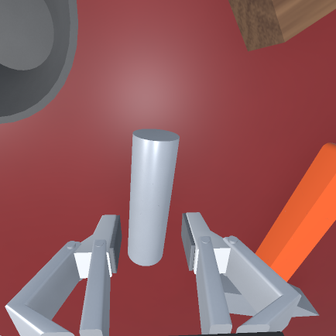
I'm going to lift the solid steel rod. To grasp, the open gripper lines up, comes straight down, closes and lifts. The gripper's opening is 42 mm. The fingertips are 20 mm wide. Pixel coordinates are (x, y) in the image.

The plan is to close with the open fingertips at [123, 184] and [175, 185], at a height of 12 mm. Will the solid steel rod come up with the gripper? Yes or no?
Yes
